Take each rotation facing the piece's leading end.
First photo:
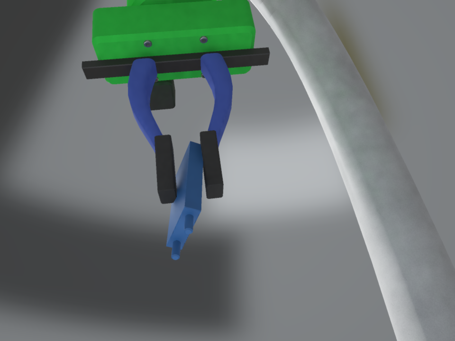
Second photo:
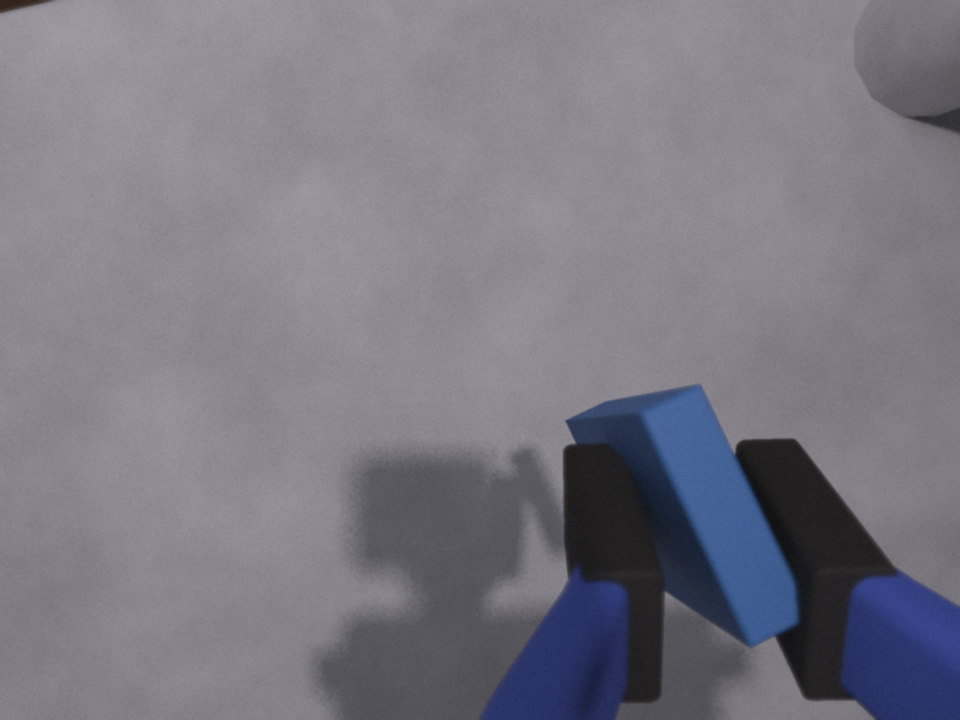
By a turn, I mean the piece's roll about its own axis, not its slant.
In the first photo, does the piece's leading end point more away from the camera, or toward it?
Toward
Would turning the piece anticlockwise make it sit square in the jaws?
Yes
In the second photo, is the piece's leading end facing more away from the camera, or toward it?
Away
